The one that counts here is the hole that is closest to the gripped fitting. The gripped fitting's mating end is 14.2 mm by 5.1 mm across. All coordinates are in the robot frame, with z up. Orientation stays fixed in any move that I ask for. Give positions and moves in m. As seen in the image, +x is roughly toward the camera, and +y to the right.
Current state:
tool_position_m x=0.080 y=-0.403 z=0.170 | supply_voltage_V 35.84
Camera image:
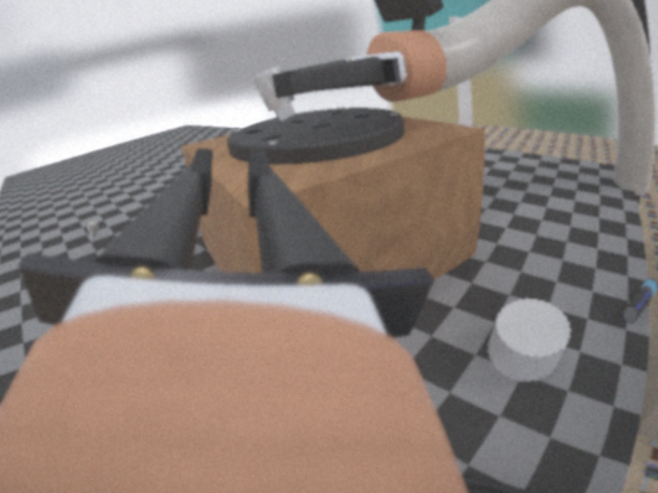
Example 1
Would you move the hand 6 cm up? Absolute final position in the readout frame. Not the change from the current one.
x=0.080 y=-0.403 z=0.230
